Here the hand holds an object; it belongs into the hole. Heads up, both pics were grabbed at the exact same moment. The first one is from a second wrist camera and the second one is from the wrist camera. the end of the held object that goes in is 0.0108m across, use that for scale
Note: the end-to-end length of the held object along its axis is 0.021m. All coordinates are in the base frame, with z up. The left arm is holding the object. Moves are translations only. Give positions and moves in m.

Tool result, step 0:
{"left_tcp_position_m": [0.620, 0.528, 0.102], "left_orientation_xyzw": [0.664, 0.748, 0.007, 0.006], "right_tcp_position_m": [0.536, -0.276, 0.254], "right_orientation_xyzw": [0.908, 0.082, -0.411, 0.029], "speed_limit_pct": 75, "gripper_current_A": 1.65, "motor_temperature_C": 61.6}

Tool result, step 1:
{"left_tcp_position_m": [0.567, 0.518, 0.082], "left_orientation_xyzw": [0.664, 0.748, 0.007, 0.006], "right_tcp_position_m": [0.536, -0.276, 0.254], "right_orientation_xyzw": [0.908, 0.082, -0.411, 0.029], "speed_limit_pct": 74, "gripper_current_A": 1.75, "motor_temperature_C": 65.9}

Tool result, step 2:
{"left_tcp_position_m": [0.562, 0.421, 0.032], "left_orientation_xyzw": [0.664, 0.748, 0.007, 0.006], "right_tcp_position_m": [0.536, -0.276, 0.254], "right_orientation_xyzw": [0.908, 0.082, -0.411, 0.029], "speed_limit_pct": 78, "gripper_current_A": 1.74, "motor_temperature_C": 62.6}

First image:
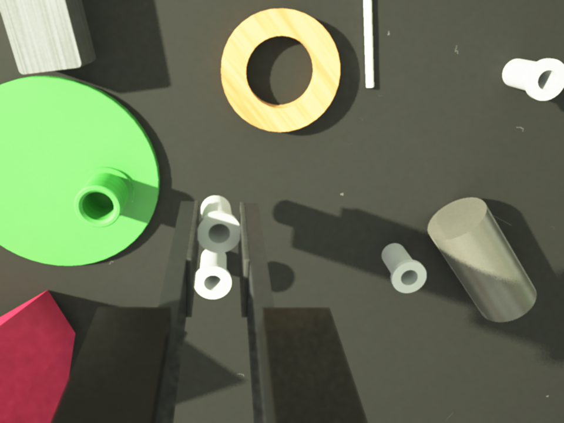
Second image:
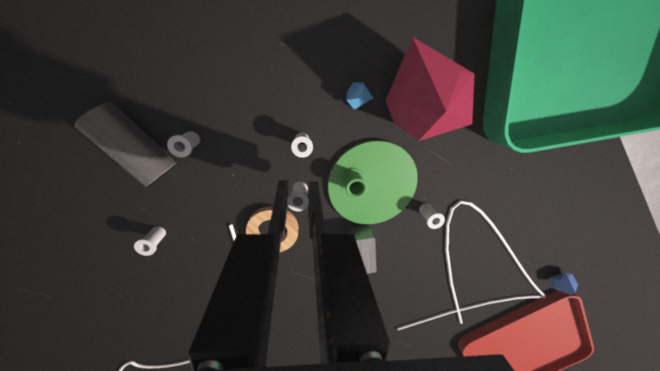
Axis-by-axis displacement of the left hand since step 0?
[-0.058, -0.107, -0.070]

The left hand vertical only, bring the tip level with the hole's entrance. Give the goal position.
[0.562, 0.421, 0.031]

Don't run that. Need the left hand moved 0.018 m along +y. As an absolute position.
[0.562, 0.439, 0.032]
